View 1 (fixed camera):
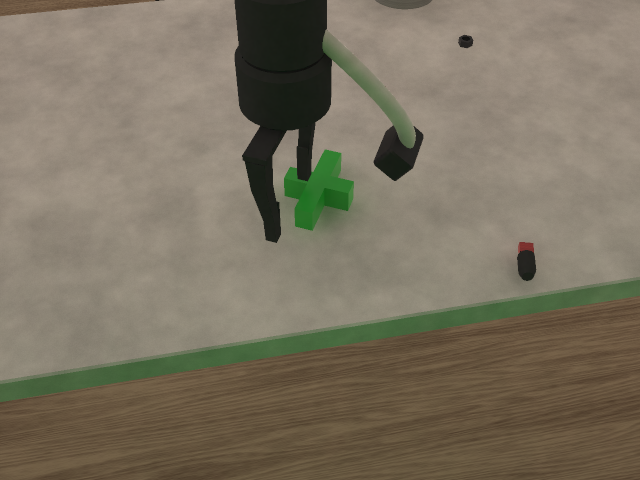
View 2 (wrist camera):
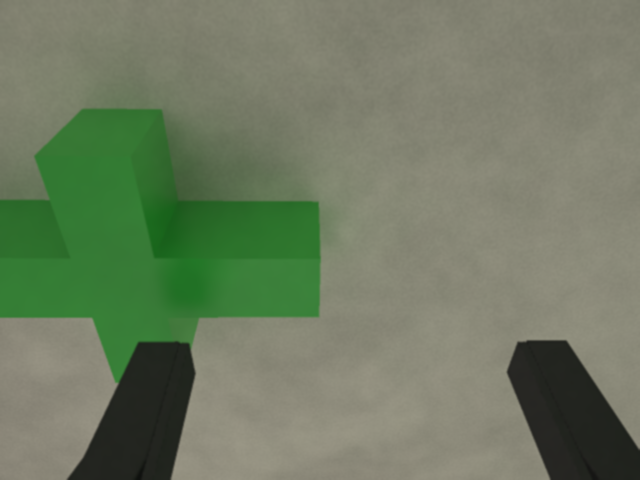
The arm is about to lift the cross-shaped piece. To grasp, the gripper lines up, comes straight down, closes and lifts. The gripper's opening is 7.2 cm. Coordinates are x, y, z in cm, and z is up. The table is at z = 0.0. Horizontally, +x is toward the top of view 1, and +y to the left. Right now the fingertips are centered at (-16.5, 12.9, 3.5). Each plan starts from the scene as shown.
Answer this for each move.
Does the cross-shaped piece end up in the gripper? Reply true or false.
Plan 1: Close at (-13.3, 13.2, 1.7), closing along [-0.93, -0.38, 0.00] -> false
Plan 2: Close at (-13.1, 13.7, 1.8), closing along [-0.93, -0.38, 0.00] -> false
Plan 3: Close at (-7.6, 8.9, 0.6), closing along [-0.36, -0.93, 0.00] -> true
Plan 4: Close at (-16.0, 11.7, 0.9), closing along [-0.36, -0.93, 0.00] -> true
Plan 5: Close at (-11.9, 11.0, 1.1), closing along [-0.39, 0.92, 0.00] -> true
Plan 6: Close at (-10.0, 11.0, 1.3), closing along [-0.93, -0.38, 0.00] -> false
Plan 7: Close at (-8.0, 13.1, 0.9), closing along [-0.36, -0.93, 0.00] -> false
